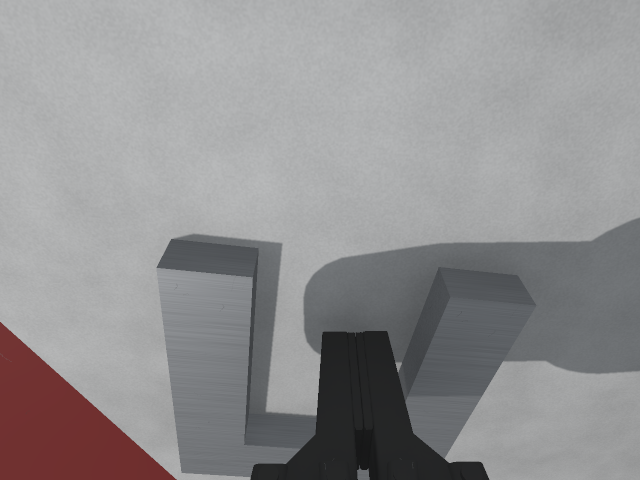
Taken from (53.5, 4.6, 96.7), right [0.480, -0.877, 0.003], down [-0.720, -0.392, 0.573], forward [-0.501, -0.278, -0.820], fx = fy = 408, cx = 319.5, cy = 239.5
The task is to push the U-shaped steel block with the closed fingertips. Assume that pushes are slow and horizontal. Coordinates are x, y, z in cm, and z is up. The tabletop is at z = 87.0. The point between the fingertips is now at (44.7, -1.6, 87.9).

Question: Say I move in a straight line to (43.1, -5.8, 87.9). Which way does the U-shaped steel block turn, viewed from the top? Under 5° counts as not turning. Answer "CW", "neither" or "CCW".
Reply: CW

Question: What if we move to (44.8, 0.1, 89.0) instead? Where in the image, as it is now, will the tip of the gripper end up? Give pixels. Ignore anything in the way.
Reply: (309, 362)
